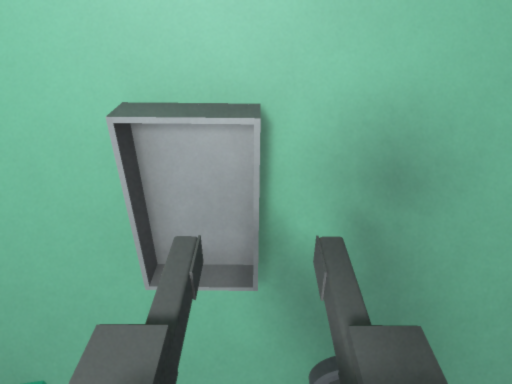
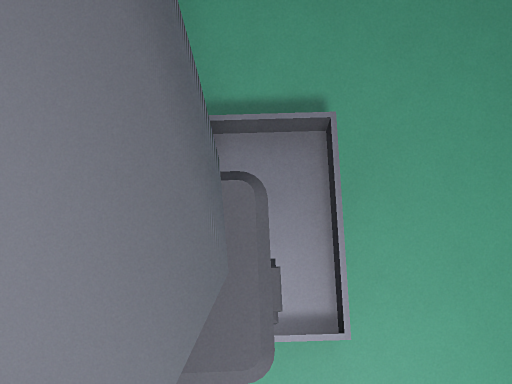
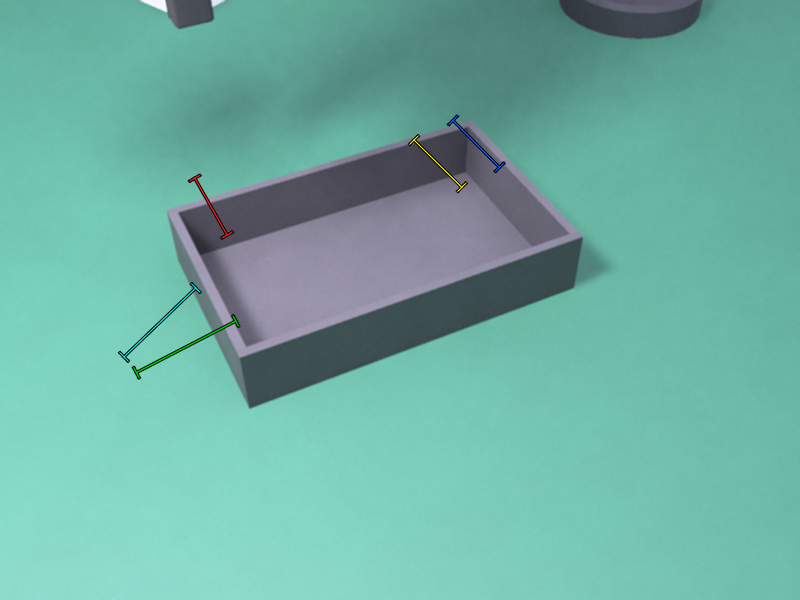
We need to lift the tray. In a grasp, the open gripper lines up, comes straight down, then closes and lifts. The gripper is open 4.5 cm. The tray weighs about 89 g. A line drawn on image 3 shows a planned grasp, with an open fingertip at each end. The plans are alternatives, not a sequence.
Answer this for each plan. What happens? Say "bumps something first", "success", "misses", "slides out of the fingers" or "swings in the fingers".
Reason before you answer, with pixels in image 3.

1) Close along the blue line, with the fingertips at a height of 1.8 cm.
Open fingertips: (452, 120) and (499, 167)
Way in: a finger hits the tray at (490, 150).
Answer: bumps something first

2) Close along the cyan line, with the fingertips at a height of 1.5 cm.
Open fingertips: (123, 356) and (195, 288)
Way in: a finger hits the tray at (192, 262).
Answer: bumps something first
